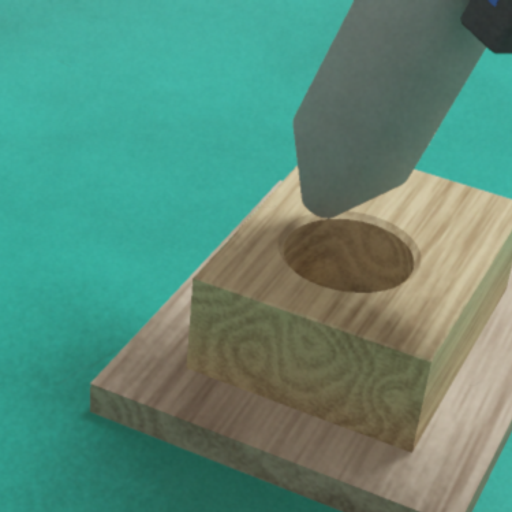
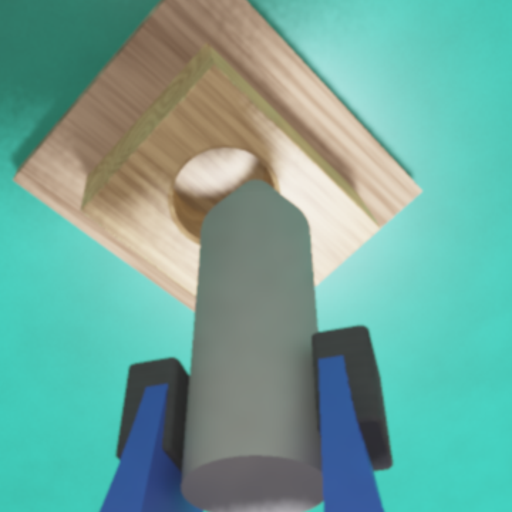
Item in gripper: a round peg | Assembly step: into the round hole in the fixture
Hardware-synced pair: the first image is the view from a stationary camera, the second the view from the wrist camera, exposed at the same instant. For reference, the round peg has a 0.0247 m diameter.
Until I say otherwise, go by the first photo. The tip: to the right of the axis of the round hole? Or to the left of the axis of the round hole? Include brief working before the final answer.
Tip at (318, 206), round hole at (349, 250)
Gap along the axis ≈ 6.5 mm
Pushed straight in, it lands at (315, 233)
Its miss has a component of 36.3 px to the left
Scale that way ≈ 5.05 px/mm
Offset = 36.3 / 5.05 = 7.2 mm
Answer: left
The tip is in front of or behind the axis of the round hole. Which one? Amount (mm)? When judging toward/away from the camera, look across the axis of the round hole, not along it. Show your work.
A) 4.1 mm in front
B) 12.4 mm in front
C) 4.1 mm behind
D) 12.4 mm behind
The first photo: tip at (318, 206), round hole at (349, 250)
The second photo: tip at (255, 191), round hole at (224, 200)
Let g be the gap along the axis, d the offset away from the first photo's camera, and s the offset to the right in the first photo
s ≈ -7.2 mm
In the first photo it looks 7.6 mm out along the axis: 0.83 g + 0.55 d + 0.01 s = 7.6
In the second photo it looks 7.7 mm across the axis (right is positive): 0.78 d - 0.62 s = 7.7
Solving: g = 6.5 mm, d = 4.1 mm
Answer: C
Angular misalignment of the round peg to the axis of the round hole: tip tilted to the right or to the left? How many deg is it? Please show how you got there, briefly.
Tip at (318, 206)
30 mm back along its center line: (388, 81)
If it were straight, that would be at (337, 67)
The difference has a component of 52.0 px to the right
At about 5.47 px/mm, that's 52.0 / 5.47 = 9.5 mm
Its tail end leans asin(9.5 / 30) = 18° that way, so its tip points to the left
Answer: 18° left
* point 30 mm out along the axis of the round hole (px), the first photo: (370, 114)
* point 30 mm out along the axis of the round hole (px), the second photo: (239, 257)
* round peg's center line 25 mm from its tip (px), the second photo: (255, 268)
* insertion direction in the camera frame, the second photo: [-0.14, -0.54, 0.83]
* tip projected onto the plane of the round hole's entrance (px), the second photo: (252, 181)
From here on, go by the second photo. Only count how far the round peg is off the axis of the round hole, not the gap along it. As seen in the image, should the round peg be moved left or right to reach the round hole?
Left
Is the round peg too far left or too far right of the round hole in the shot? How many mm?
Right, 7.8 mm
